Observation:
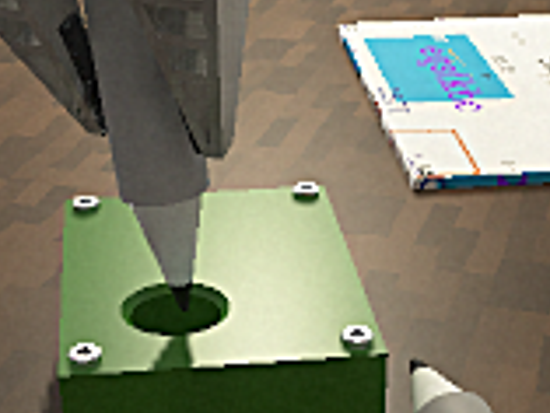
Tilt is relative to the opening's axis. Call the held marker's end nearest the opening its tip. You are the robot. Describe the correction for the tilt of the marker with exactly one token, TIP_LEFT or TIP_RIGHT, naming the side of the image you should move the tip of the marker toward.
TIP_LEFT
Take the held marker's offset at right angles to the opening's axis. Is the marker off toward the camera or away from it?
toward
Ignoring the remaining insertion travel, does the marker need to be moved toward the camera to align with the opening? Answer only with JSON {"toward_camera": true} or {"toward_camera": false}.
{"toward_camera": false}
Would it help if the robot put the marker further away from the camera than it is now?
Yes
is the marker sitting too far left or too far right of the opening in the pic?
too far right
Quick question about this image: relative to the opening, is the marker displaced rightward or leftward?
It's displaced rightward.
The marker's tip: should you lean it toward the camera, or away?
away
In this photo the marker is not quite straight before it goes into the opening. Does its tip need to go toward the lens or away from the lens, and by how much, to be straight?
Away from the lens, 4°
